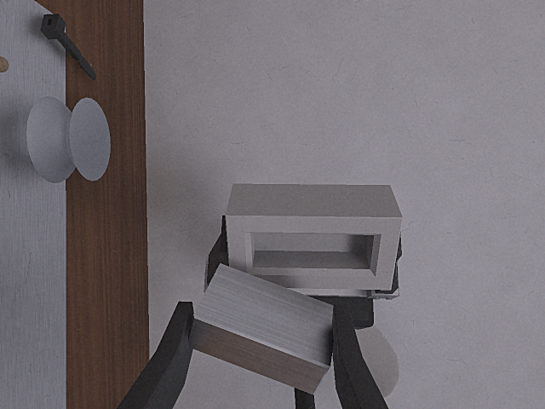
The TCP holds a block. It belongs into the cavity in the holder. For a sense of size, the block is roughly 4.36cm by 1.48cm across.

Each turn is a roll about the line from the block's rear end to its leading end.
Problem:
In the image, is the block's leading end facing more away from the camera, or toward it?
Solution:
away
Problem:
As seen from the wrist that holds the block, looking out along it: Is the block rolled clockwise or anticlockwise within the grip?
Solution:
clockwise
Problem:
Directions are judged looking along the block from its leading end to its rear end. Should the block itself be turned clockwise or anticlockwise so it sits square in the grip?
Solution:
clockwise
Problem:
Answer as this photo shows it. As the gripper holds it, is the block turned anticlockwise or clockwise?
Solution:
clockwise
